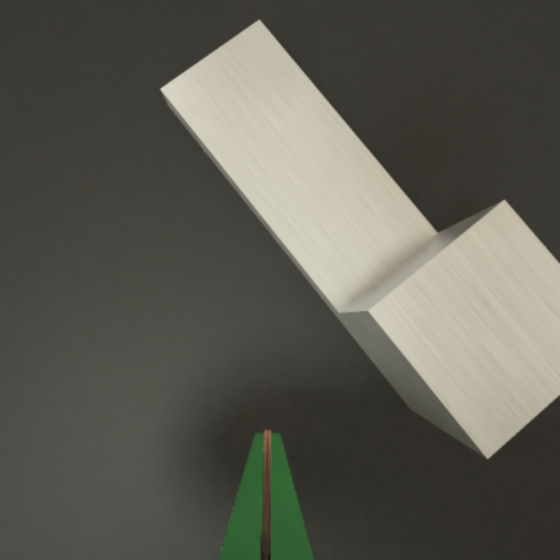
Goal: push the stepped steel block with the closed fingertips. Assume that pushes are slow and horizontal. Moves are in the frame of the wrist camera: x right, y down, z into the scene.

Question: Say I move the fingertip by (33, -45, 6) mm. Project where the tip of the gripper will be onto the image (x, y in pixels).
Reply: (373, 296)

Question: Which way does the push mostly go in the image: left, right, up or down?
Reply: up

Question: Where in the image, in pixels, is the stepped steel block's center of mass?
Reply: (392, 264)

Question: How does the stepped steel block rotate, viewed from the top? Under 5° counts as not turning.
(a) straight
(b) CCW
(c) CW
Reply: a

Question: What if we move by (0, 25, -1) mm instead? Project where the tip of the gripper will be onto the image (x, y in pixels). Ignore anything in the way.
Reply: (268, 532)

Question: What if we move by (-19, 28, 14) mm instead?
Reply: (211, 509)

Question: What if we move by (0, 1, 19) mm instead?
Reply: (269, 424)

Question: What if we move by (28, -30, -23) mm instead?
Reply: (381, 364)

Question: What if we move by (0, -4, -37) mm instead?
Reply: (261, 514)
